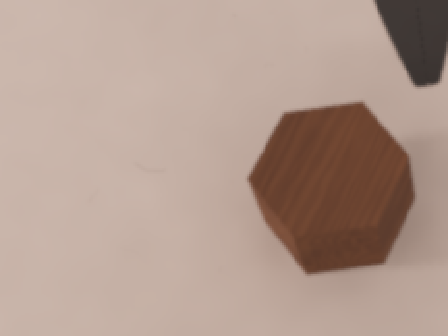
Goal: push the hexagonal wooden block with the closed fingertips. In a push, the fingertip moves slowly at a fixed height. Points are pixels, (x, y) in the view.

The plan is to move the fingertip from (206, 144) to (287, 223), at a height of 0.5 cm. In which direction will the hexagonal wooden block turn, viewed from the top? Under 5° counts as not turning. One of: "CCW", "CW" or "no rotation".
CCW
